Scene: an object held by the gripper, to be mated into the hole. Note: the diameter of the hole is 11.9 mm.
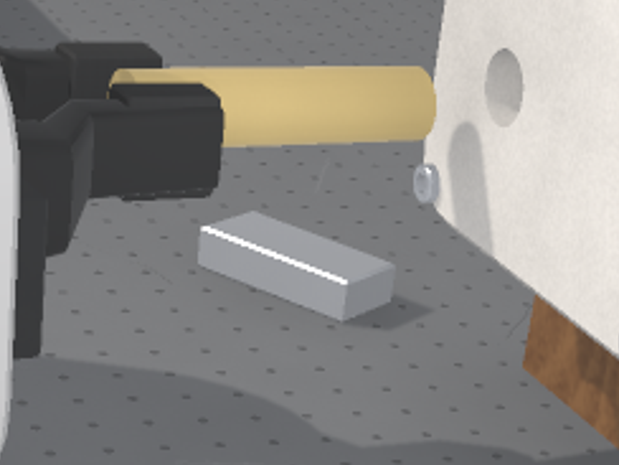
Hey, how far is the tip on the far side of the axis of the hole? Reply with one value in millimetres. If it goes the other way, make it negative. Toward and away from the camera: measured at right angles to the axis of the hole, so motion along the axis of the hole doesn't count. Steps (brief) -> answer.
Tip at (416, 103), hole at (503, 88)
Gap along the axis ≈ 8.0 mm
Pushed straight in, it lands at (460, 103)
Its miss has a component of 43.2 px further from the camera
Scale that way ≈ 3.14 px/mm
Offset = 43.2 / 3.14 = 13.8 mm
Final answer: 13.8
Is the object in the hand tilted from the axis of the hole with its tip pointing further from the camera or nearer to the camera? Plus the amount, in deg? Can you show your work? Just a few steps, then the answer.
Tip at (416, 103)
30 mm back along its center line: (248, 107)
If it were straight, that would be at (240, 100)
The difference has a component of 6.9 px nearer to the camera
At about 2.64 px/mm, that's 6.9 / 2.64 = 2.6 mm
Its back end leans asin(2.6 / 30) = 5° that way, so its tip points further from the camera
Final answer: 5 deg further
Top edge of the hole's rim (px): (504, 48)
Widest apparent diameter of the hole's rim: 79 px
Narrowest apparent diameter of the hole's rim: 38 px
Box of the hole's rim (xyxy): [484, 48, 523, 127]
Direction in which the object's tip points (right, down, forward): [0.80, -0.17, 0.58]
